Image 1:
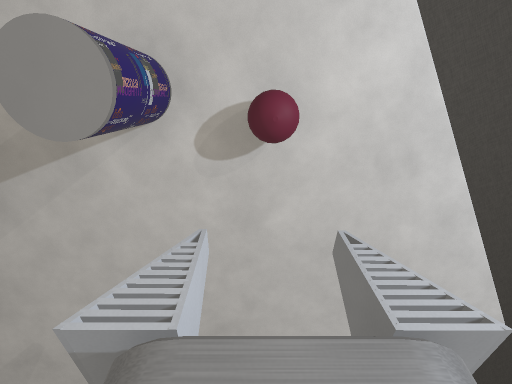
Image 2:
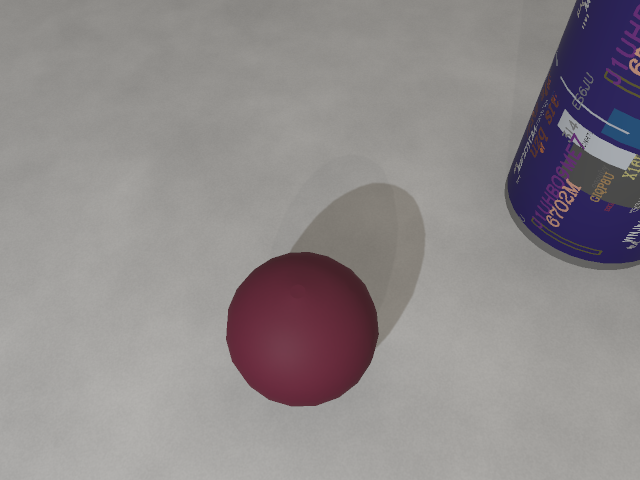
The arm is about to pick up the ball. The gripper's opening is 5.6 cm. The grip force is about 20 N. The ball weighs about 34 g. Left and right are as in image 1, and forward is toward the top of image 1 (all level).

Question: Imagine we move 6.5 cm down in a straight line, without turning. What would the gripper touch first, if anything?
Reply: Nothing
